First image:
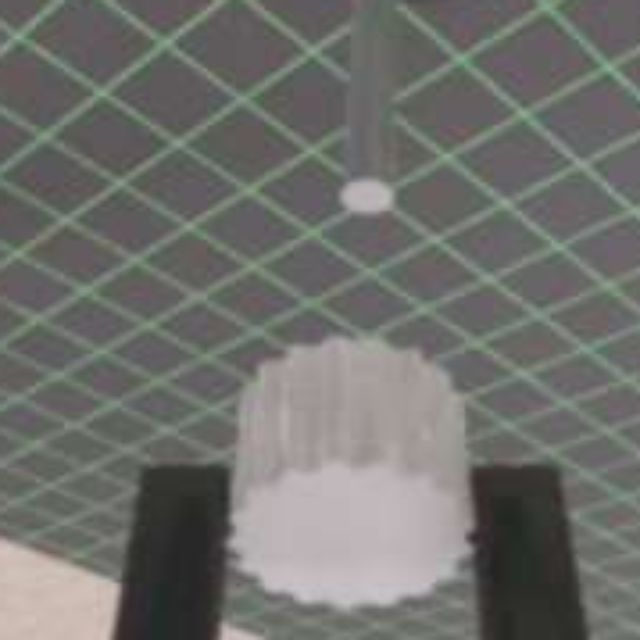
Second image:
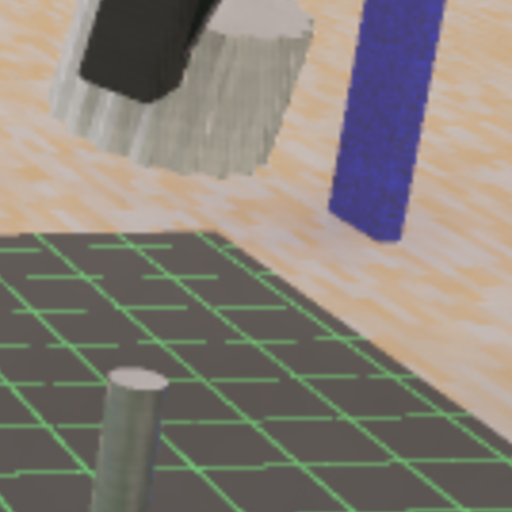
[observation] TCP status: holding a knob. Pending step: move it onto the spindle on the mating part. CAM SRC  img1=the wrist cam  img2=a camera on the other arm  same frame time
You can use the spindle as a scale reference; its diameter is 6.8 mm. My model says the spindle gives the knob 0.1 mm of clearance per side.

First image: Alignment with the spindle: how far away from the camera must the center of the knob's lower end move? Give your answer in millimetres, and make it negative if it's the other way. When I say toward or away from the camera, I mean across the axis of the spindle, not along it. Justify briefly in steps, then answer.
The first image: leading end at (350, 413), spindle at (367, 197)
The second image: leading end at (156, 128), spindle at (138, 379)
Let g be the gap along the axis, d the offset away from the first image's camera, and s the offset to the right in the first image
s ≈ -0.8 mm
In the first image it looks 24.8 mm out along the axis: 0.77 g + 0.64 d = 24.8
In the second image it looks -2.0 mm across the axis (right is positive): -0.95 d - 0.31 s = -2.0
Solving: g = 30.2 mm, d = 2.4 mm
Answer: -2.4
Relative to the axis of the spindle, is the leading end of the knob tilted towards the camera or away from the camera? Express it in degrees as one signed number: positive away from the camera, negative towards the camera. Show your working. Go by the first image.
If it were straight, the knob would be seen about 61° from end-on
It's seen about 51° from end-on
Its rear end leans 61 - 51 = 10° towards the camera, so its leading end points away from the camera
Answer: 10
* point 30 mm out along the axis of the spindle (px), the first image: (358, 400)
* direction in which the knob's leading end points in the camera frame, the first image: [0.00, -0.61, 0.79]
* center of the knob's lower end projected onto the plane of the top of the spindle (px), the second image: (121, 372)
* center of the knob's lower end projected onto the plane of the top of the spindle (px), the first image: (360, 208)
